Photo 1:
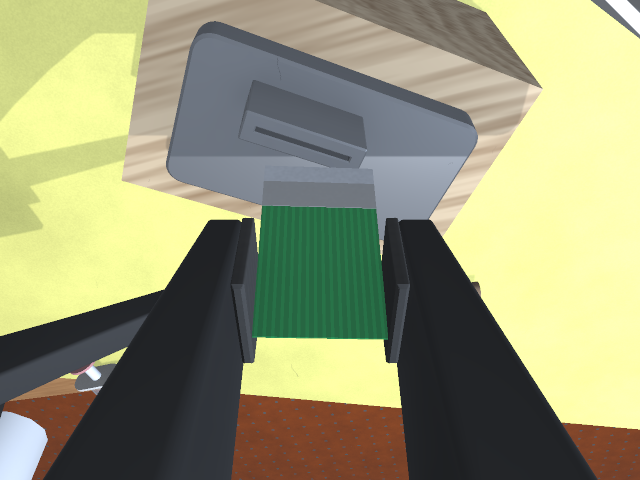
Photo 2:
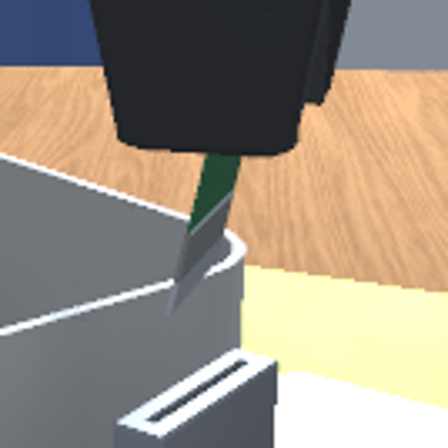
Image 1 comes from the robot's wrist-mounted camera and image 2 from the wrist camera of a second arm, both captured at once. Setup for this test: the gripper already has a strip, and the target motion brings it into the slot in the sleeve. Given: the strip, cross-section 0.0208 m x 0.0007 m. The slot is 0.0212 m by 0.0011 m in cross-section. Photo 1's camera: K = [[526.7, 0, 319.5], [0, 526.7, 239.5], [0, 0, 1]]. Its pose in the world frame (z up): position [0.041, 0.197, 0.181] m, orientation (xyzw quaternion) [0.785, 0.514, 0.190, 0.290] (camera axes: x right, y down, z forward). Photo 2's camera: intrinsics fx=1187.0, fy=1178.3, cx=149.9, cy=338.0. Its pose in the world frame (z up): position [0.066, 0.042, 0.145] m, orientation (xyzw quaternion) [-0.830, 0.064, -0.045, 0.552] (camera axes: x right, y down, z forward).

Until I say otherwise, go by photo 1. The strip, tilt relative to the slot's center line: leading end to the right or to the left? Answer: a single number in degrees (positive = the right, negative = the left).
-1
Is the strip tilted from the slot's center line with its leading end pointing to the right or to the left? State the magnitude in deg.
Left, 1 degree
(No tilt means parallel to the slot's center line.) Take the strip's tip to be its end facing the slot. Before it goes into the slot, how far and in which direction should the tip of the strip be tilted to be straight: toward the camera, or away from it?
12° away from the camera
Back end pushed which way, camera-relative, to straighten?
Toward the camera.
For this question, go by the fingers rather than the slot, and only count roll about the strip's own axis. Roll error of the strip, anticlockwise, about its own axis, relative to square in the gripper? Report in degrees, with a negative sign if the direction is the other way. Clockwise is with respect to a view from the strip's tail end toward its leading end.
-3
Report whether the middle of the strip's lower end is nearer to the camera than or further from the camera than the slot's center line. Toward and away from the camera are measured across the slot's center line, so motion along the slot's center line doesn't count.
Nearer
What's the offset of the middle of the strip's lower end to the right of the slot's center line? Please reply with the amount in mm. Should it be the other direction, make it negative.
3
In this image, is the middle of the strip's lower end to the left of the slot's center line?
No
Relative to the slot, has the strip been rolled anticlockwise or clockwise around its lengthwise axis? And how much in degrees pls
Anticlockwise, 17 degrees
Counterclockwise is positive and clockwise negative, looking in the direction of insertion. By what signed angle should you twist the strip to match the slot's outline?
-17°
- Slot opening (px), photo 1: [303, 145]
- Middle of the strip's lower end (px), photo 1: [318, 168]
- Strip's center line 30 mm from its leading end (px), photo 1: [320, 303]
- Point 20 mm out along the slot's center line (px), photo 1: [300, 200]
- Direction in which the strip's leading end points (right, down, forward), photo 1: [-0.01, -0.80, 0.60]
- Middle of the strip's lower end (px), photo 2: [192, 285]
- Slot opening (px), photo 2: [200, 389]
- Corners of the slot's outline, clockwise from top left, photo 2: [147, 419], [241, 359], [248, 361], [155, 422]
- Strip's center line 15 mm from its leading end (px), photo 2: [221, 169]
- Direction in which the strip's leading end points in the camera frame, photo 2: [-0.21, 0.88, 0.42]
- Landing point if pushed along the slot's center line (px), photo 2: [191, 376]
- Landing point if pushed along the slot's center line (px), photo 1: [319, 136]
